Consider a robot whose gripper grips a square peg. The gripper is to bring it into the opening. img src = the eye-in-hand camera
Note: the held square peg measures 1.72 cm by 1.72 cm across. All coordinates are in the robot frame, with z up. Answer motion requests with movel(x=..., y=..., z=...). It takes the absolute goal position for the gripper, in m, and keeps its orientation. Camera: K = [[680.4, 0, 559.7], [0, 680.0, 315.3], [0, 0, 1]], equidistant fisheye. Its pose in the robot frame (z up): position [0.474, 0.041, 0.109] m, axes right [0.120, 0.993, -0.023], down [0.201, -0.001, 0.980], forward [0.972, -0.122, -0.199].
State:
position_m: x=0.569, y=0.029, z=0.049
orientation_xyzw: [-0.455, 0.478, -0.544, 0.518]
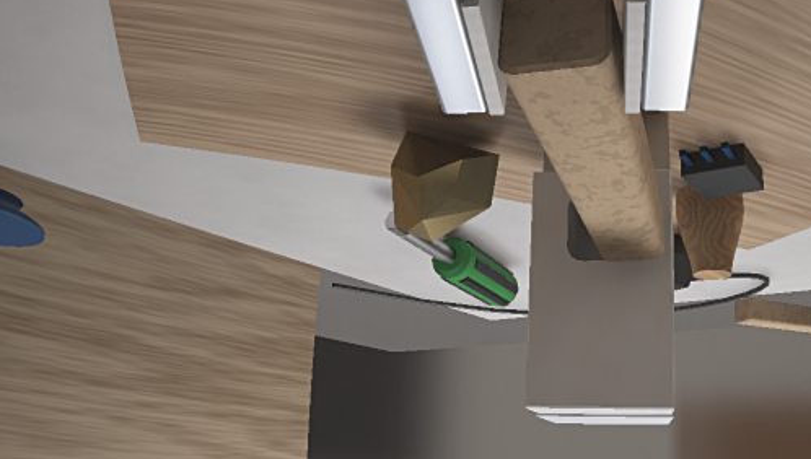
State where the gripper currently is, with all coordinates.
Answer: x=0.569, y=0.029, z=0.049

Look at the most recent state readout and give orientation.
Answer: [-0.455, 0.478, -0.544, 0.518]

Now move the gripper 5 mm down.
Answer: movel(x=0.569, y=0.029, z=0.044)

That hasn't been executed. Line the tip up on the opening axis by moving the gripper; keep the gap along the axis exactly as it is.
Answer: movel(x=0.569, y=0.021, z=0.047)
